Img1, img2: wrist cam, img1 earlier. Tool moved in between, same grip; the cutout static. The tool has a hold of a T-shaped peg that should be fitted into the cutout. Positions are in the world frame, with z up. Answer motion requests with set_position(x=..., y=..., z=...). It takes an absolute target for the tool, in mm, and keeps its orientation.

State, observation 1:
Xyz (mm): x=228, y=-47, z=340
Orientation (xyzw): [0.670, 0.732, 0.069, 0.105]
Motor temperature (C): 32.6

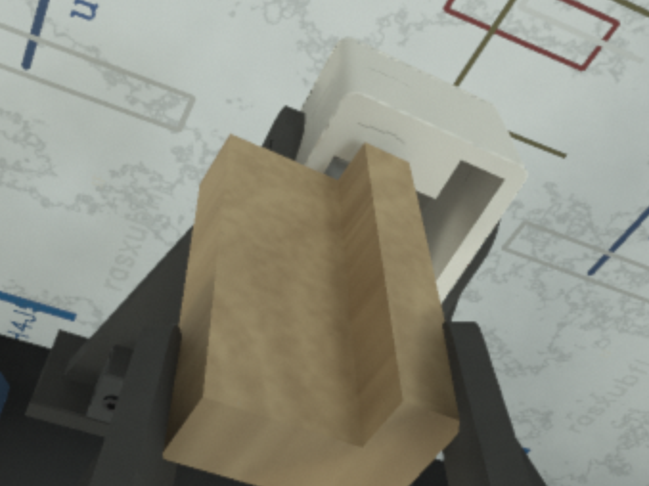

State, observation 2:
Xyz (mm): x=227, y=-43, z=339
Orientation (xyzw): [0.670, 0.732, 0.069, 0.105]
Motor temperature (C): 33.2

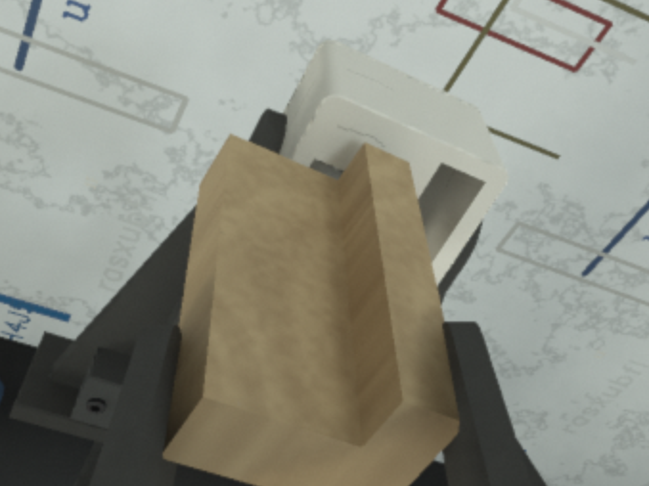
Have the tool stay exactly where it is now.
set_position(x=227, y=-43, z=339)

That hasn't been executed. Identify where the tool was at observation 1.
x=228, y=-47, z=340
